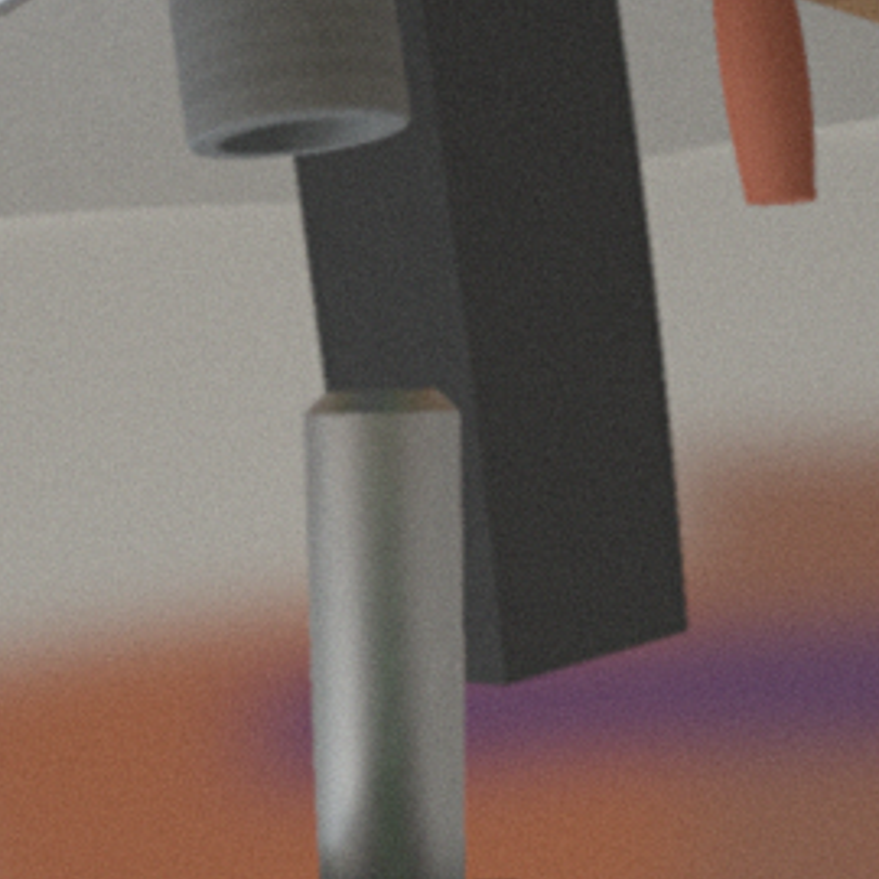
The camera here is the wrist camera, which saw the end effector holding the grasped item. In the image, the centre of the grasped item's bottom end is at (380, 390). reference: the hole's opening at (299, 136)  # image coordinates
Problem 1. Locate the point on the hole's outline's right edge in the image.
(382, 126)
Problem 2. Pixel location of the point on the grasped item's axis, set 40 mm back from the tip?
(390, 814)
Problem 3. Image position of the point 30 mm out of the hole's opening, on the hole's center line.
(342, 460)
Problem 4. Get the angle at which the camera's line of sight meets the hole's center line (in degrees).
79 degrees
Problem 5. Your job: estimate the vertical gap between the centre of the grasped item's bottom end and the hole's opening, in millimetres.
24.1 mm
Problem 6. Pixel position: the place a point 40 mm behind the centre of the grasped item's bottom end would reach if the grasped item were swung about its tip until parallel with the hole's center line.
(432, 811)
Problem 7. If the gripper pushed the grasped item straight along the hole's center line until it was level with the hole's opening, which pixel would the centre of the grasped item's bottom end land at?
(346, 133)
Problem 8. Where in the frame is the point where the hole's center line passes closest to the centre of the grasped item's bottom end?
(334, 396)
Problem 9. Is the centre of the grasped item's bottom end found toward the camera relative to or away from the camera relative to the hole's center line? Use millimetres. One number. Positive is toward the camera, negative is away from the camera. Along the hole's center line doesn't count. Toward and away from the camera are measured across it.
-1.7
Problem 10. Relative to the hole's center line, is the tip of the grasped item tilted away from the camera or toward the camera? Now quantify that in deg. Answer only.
0 degrees
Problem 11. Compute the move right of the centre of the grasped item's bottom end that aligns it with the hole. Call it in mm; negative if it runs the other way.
-4.1
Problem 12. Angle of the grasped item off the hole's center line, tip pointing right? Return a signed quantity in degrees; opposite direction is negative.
+6
